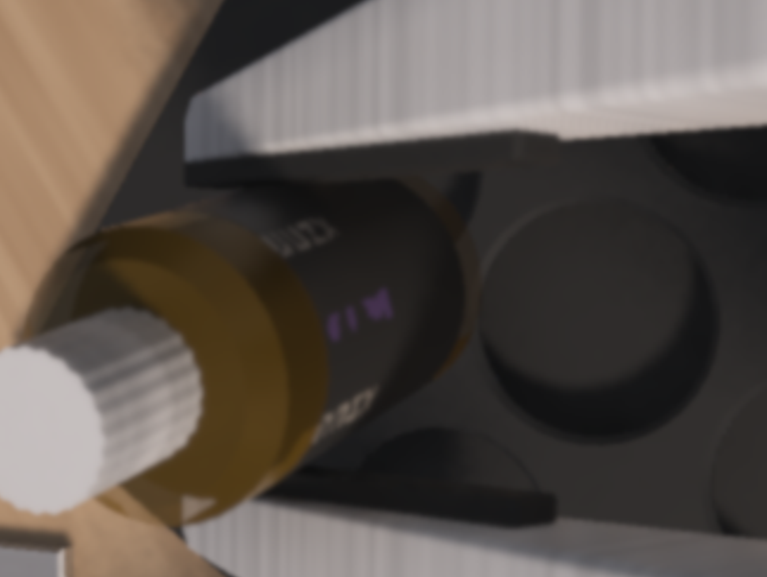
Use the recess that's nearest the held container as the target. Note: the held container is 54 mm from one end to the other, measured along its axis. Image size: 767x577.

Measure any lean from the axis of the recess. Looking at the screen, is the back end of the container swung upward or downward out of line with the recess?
downward
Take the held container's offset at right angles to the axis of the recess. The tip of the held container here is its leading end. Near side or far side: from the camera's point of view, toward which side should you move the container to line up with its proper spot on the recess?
Near side
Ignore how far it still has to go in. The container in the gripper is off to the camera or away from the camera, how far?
Away from the camera, 6.7 mm.
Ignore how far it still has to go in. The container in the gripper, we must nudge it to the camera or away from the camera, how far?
To the camera, 6.7 mm.
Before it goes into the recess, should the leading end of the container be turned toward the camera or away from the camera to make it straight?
away
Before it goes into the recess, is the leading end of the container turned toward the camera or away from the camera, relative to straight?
toward
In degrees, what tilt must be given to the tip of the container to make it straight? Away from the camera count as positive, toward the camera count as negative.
+2°
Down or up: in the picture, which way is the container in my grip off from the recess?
up
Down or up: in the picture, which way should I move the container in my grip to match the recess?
down
